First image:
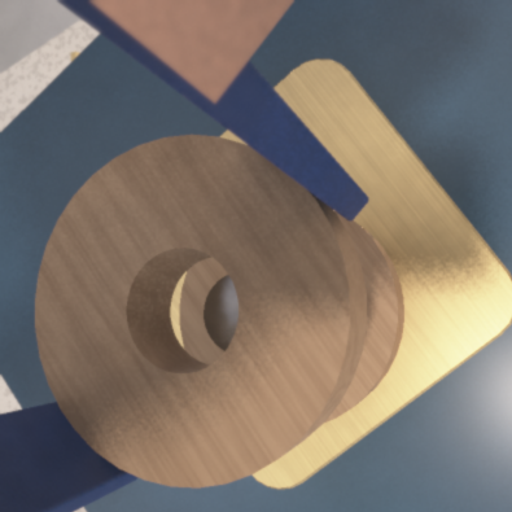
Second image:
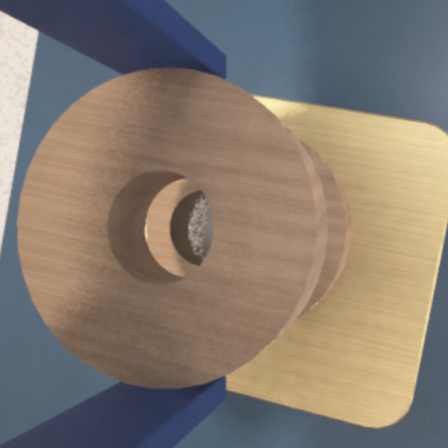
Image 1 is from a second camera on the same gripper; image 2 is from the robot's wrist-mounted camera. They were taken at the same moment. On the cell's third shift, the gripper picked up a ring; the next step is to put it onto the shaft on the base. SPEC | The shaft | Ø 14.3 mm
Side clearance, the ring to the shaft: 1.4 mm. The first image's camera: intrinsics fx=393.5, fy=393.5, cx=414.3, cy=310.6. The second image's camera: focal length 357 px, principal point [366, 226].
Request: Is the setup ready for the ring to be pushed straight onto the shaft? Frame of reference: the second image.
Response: Yes. It's lined up and straight, so push it straight on.
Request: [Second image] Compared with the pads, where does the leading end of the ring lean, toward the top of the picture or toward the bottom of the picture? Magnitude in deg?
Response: down, 1 deg
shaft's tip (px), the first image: [242, 313]
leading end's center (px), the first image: [219, 311]
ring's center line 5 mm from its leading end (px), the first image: [196, 310]
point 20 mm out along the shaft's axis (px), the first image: [144, 314]
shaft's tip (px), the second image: [204, 228]
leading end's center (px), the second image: [191, 227]
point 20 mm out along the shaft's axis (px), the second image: [117, 228]
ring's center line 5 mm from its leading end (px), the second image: [172, 227]
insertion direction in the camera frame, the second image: [0.12, 0.01, 0.99]
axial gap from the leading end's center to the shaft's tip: 5.3 mm
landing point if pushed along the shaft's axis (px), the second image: [208, 227]
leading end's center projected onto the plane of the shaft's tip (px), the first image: [238, 311]
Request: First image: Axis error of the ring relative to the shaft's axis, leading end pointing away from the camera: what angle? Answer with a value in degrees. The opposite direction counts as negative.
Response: -1
